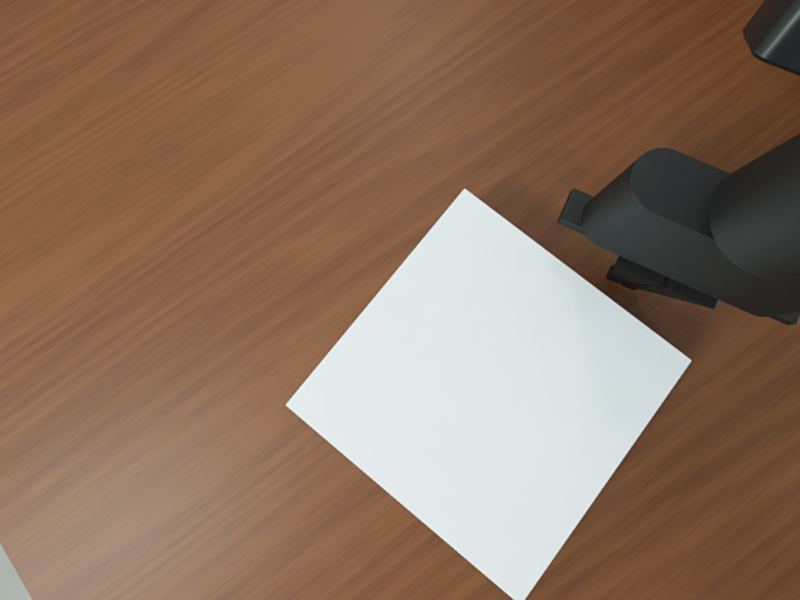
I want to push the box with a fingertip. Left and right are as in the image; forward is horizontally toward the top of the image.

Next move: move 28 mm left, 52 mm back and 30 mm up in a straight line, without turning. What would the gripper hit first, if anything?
The box
